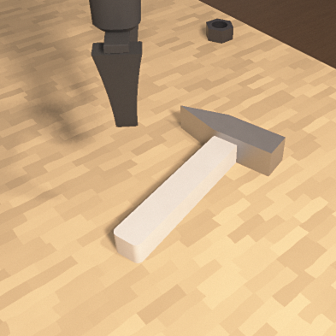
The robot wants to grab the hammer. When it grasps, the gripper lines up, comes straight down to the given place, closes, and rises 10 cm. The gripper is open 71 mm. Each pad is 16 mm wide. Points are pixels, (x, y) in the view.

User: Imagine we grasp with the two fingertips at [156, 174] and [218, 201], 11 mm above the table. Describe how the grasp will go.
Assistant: It swings in the fingers, since they grip too far from its center of mass.
